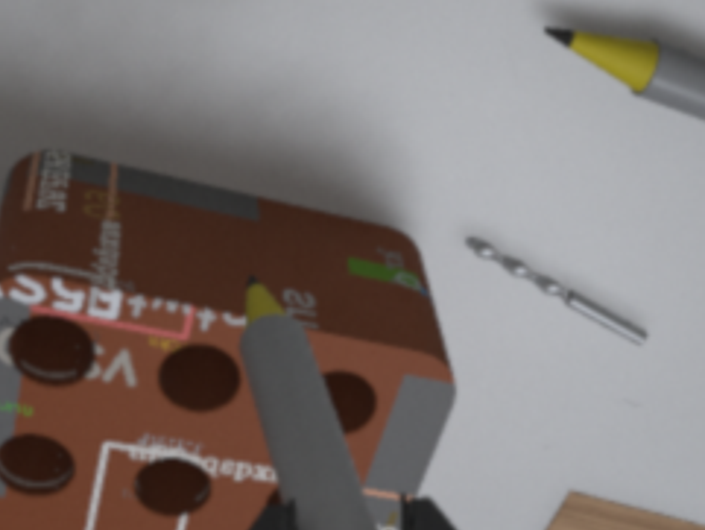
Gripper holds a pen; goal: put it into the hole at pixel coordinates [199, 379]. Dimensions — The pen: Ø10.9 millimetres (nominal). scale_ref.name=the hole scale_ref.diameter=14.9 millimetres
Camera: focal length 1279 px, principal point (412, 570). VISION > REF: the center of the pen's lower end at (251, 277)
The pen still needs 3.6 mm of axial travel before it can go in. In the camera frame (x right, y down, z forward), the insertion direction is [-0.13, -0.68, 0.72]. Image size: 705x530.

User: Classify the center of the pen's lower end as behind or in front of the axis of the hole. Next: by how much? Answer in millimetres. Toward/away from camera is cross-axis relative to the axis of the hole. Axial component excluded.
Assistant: 22.9 mm in front
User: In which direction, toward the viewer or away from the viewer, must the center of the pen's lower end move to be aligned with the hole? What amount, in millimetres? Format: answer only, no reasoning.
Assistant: 22.9 mm away
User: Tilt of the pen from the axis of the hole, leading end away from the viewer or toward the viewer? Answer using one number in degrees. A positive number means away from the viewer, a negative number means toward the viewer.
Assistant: 2
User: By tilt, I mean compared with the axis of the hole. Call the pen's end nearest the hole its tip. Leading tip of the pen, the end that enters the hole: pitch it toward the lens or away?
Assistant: Toward the lens
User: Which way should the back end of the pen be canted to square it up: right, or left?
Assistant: It should be canted left.
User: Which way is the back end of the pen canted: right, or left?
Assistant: It's canted right.
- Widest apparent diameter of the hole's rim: 82 px
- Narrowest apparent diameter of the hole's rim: 67 px
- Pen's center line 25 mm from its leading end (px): (276, 355)
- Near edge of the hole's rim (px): (197, 344)
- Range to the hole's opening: 24.0 cm
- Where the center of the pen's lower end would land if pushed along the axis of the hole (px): (250, 266)
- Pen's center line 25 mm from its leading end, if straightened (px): (257, 360)
